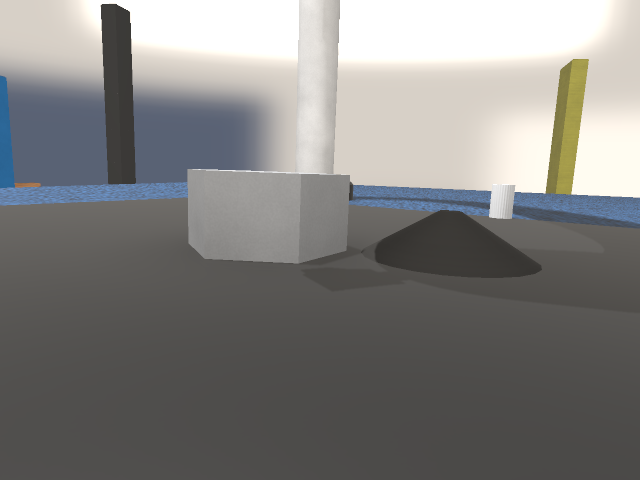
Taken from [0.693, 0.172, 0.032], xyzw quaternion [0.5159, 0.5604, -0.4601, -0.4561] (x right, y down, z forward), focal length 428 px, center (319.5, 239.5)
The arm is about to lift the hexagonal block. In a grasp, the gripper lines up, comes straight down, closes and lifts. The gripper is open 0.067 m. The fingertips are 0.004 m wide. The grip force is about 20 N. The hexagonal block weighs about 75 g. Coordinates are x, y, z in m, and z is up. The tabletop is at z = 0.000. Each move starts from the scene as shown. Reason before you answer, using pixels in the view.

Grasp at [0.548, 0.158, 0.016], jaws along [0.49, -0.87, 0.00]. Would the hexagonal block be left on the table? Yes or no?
Open fingertips: [200, 218] and [382, 215]
Their height above the table: 0.016 m
Way in: clear.
The fingers overlap it by 0.015 m from their tips.
They only catch its edge, so the first finger pushes it aside.
Answer: Yes

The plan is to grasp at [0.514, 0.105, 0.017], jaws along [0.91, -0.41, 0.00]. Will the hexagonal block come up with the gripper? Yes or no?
Open fingertips: [112, 203] and [232, 196]
Their height above the table: 0.017 m
Way in: clear.
Between the pads: nothing. They close 0.006 m to the side of it.
Answer: No

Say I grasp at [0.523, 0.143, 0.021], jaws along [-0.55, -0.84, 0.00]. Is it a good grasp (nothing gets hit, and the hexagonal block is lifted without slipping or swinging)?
Open fingertips: [212, 191] and [338, 202]
Their height above the table: 0.021 m
Way in: clear.
The fingers overlap it by 0.009 m from their tips.
Width at the pads: 0.055 m
Once gripped, the pads press on it head-on.
Weight: about 75 g
Center of mass: [267, 209], 0.002 m horizontally from the middle of where it's gripped
The pads can hold that.
Answer: Yes
